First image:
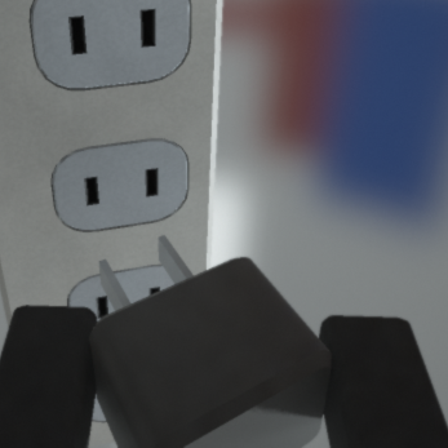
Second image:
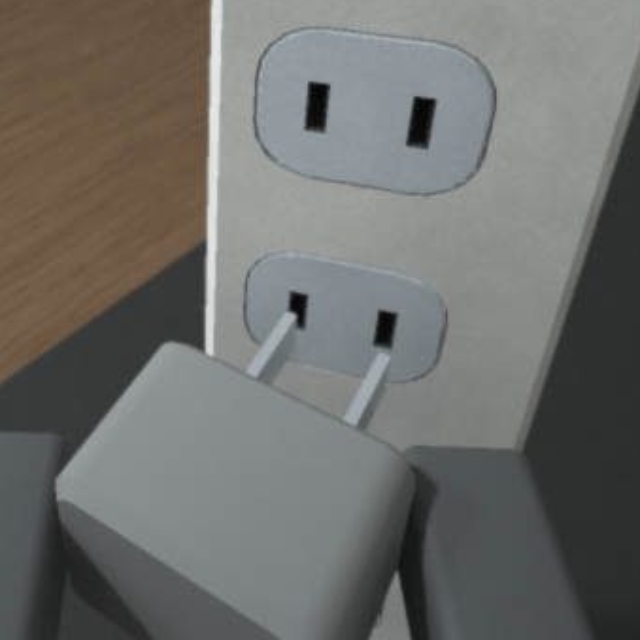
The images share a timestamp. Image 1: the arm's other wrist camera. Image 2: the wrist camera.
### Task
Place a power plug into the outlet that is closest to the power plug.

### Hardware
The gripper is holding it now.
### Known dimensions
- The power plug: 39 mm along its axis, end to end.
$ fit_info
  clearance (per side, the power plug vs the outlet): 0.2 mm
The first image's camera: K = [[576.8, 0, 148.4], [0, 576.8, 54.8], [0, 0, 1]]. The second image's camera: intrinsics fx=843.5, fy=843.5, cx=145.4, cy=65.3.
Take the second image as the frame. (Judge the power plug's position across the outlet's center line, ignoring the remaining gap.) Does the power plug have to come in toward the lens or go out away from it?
out
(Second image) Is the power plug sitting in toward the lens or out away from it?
in
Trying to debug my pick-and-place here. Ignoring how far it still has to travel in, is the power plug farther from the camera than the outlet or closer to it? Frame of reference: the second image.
Closer
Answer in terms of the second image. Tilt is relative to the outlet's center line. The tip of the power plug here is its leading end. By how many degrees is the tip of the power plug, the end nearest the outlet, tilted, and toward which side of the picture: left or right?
16° to the right
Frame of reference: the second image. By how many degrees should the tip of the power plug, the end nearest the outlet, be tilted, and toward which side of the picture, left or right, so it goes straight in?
16° to the left
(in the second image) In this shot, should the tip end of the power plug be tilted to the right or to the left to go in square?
It should be tilted to the left.
